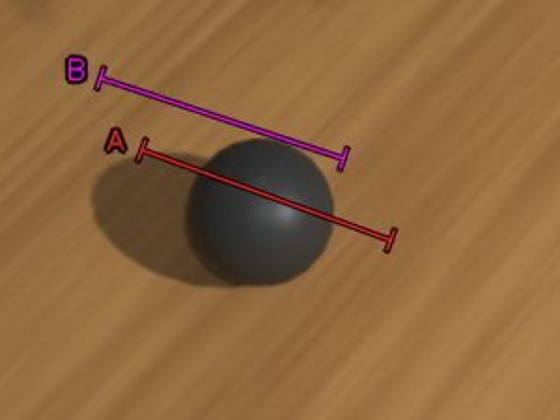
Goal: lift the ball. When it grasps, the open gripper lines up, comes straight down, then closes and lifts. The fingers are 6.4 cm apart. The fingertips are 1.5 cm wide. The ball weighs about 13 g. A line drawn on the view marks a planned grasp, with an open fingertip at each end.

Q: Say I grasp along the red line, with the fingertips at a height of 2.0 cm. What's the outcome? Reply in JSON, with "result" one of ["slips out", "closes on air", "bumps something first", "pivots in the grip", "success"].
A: {"result": "success"}
